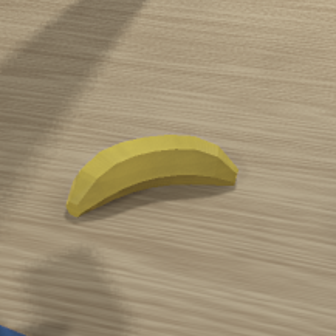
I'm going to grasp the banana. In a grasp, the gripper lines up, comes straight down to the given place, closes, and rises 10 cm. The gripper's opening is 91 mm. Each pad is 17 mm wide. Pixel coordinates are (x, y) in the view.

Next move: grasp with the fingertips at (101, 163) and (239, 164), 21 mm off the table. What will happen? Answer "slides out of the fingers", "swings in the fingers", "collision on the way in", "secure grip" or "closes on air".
collision on the way in
